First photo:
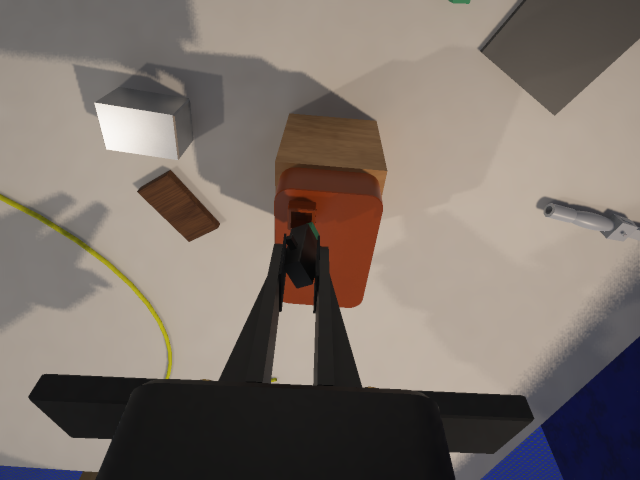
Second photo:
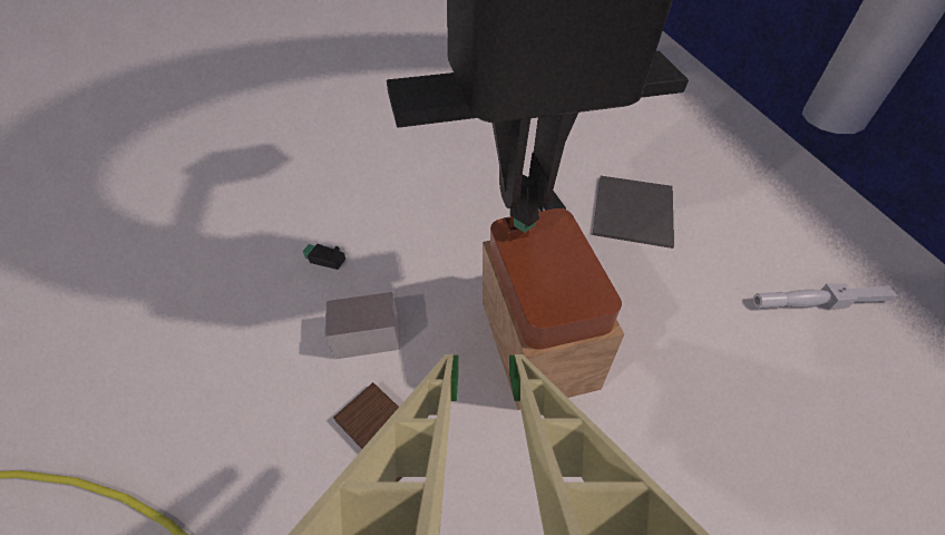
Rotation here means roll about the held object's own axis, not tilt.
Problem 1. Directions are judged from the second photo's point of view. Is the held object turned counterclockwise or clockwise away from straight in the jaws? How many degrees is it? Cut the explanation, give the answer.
Counterclockwise, 28.6°
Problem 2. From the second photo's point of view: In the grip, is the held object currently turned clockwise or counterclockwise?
Counterclockwise
